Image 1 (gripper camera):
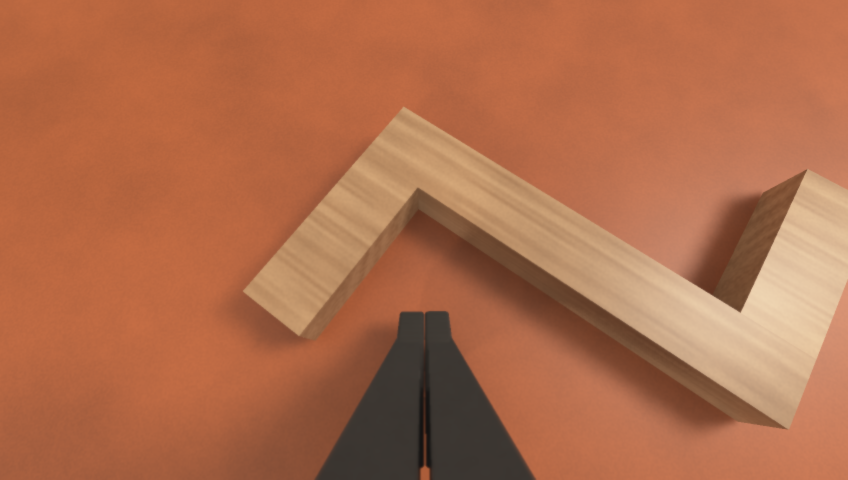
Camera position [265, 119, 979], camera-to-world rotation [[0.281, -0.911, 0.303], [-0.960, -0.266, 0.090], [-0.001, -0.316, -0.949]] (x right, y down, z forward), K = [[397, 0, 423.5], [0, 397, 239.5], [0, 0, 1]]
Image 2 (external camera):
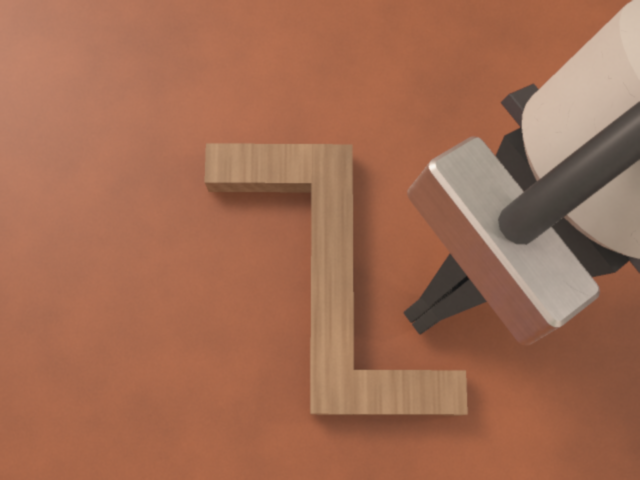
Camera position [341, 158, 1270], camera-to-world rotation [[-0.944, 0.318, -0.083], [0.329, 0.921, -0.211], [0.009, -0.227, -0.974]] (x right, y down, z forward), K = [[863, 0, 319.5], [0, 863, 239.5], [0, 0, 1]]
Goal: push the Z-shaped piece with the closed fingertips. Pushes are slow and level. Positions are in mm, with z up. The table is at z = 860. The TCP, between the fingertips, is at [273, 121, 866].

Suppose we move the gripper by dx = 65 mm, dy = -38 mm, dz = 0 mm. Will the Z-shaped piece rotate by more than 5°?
Yes.
